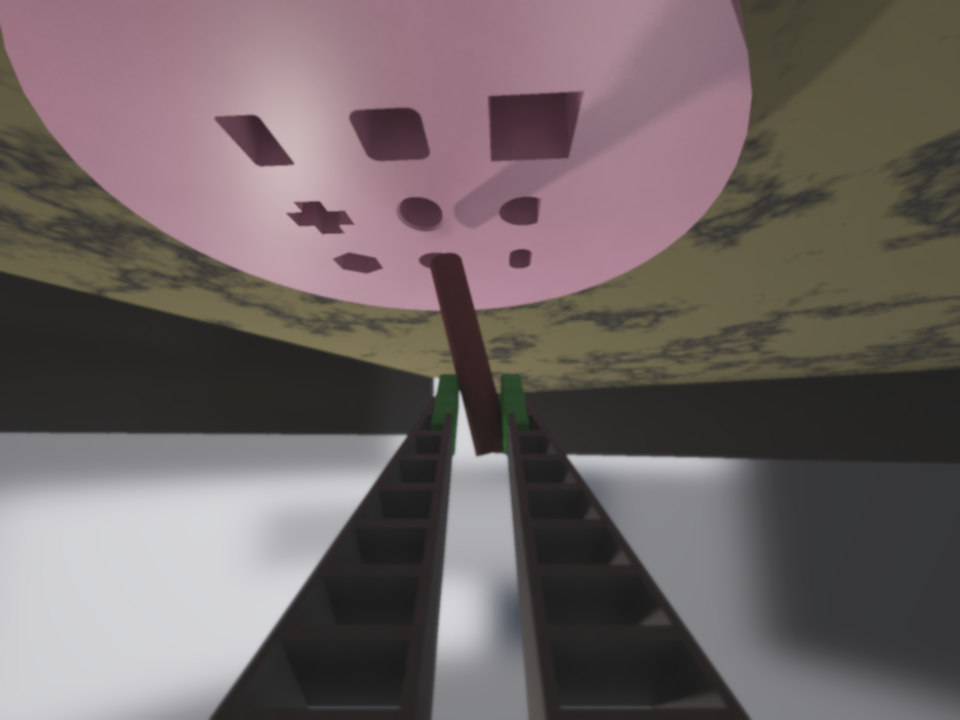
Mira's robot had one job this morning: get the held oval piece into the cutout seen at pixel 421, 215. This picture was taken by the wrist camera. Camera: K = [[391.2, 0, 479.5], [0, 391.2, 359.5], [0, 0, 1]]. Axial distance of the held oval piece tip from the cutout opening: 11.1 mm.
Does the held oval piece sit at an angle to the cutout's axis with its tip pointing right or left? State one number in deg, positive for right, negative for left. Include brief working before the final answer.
Tip at (446, 264)
50 mm back along its center line: (481, 404)
If it were straight, that would be at (443, 409)
The difference has a component of 37.4 px right
At about 3.11 px/mm, that's 37.4 / 3.11 = 12.0 mm
Its tail end leans asin(12.0 / 50) = 14° that way, so its tip points left
So: -14
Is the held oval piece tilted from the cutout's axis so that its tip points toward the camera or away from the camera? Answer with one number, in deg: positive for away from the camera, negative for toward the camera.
3
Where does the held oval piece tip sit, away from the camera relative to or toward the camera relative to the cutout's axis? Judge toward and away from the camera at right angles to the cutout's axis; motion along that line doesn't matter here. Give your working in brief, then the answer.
Tip at (446, 264), cutout at (421, 215)
Gap along the axis ≈ 11.1 mm
Pushed straight in, it lands at (446, 234)
Its miss has a component of 17.3 px away from the camera
Scale that way ≈ 1.57 px/mm
Offset = 17.3 / 1.57 = 11.0 mm
So: Away
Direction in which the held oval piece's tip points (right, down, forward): [-0.24, -0.95, 0.21]
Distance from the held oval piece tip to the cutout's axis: 14.0 mm
